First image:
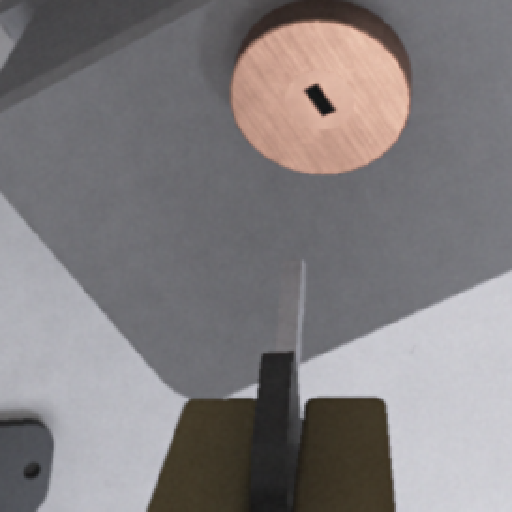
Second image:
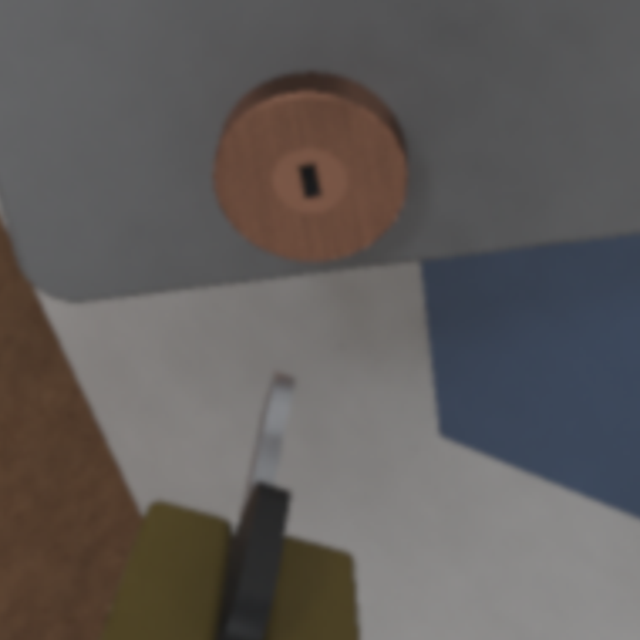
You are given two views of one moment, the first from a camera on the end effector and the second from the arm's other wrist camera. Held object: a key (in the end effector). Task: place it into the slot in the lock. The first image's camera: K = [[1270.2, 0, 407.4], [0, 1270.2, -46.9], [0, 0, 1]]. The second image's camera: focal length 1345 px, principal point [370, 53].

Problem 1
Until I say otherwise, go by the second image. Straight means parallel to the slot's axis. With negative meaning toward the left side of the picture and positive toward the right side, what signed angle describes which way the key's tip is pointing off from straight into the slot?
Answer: +3°
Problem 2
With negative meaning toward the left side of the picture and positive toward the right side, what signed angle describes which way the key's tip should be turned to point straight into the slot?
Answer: -3°
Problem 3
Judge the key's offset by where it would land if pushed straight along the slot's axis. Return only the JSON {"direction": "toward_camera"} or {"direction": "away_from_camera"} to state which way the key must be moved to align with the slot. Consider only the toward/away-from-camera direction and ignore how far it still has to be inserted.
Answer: {"direction": "toward_camera"}
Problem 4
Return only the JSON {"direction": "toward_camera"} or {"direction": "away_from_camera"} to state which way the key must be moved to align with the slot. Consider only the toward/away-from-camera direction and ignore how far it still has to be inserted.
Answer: {"direction": "toward_camera"}
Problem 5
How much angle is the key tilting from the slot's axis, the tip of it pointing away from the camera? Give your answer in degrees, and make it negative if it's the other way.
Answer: -1
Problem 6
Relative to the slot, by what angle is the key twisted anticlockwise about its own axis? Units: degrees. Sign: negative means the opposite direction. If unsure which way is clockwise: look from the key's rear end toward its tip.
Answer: -28
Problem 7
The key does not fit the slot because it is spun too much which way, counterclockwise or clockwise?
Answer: clockwise
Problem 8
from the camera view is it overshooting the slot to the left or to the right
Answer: to the left
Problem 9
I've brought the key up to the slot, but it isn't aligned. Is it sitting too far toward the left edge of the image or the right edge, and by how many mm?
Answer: The left edge, 1 mm
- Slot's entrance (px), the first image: [319, 100]
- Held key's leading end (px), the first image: [294, 265]
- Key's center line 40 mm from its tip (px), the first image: [278, 489]
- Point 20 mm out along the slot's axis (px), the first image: [310, 166]
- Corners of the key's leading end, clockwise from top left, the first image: [285, 260], [303, 259], [304, 270], [286, 271]
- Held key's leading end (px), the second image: [282, 379]
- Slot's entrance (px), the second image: [310, 181]
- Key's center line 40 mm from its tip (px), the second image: [232, 626]
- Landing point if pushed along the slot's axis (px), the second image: [303, 192]
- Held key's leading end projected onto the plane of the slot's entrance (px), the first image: [320, 88]
